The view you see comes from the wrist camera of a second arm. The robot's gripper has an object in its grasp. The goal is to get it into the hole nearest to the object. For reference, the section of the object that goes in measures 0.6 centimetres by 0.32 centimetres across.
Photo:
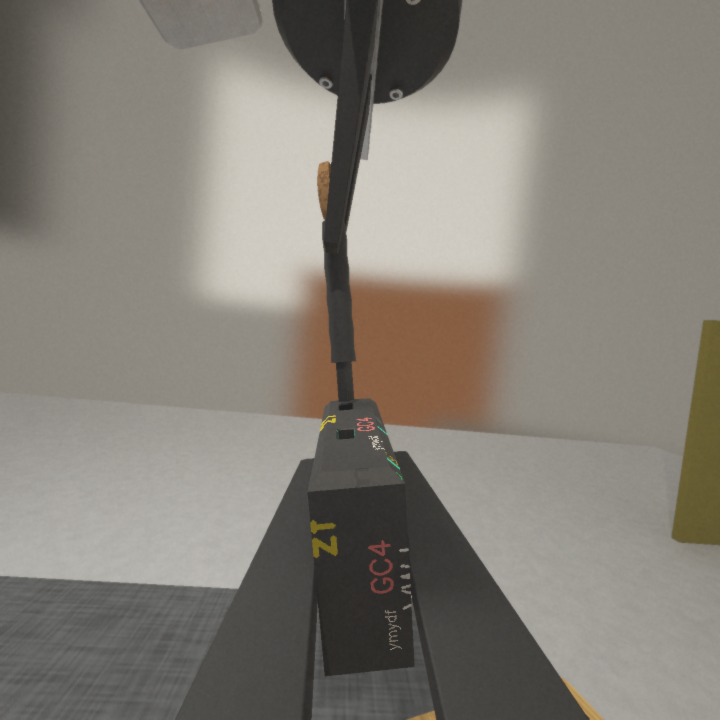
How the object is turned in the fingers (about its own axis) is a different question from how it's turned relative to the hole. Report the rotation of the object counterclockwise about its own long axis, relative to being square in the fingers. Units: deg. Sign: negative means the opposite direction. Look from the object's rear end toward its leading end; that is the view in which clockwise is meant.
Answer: -20
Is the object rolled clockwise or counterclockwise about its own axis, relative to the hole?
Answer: clockwise
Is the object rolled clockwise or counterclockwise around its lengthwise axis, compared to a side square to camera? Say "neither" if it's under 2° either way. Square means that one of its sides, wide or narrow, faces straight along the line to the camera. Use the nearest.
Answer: clockwise
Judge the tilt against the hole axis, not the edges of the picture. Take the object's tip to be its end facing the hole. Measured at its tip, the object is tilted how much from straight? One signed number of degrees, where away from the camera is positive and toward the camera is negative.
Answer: -10°
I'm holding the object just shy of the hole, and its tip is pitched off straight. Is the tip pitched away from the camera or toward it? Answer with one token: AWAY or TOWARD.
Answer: TOWARD
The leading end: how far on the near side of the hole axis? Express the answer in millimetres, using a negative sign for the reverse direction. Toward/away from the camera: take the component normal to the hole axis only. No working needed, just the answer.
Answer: -2.1
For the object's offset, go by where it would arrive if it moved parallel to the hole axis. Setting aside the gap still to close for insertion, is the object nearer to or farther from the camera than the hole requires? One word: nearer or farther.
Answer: farther
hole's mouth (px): [345, 406]
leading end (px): [346, 400]
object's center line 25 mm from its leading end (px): [340, 319]
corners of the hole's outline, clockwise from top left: [339, 404], [352, 403], [352, 409], [338, 410]
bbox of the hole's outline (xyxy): [338, 403, 352, 410]
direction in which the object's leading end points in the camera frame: [0.07, 1.00, -0.03]
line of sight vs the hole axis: 75°
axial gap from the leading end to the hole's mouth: 1.3 mm
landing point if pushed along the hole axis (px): [346, 404]
